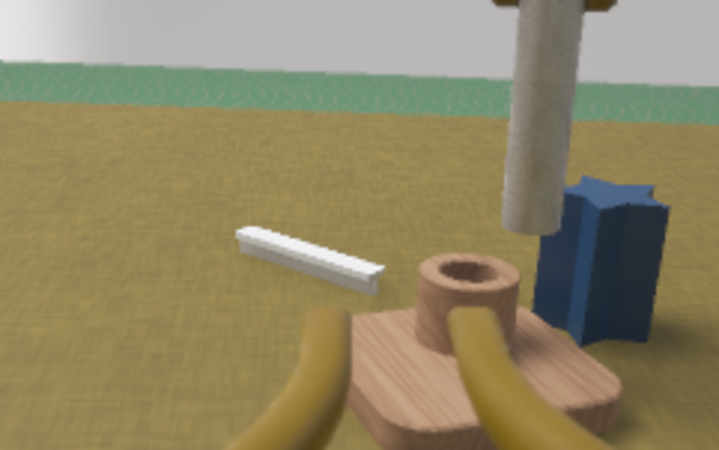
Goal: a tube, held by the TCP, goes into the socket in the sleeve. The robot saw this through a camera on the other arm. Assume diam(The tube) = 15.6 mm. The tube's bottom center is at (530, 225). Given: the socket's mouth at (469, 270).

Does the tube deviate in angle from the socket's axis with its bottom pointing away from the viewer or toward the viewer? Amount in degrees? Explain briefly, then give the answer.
If it were straight, the tube would be seen about 72° from end-on
It's seen about 70° from end-on
Its top leans 72 - 70 = 2° toward the viewer, so its bottom points away from the viewer
Answer: Away, 2°
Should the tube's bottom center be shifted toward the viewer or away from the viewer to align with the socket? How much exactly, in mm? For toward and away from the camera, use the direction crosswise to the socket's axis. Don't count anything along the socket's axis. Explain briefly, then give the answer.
Bottom at (530, 225), socket at (469, 270)
Gap along the axis ≈ 12.2 mm
Pushed straight in, it lands at (525, 268)
Its miss has a component of 7.5 px away from the viewer
Scale that way ≈ 1.32 px/mm
Offset = 7.5 / 1.32 = 5.7 mm
Answer: Toward, 5.7 mm
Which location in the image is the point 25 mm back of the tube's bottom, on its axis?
(539, 132)
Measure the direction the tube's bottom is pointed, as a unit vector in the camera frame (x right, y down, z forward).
[-0.03, 0.92, 0.40]
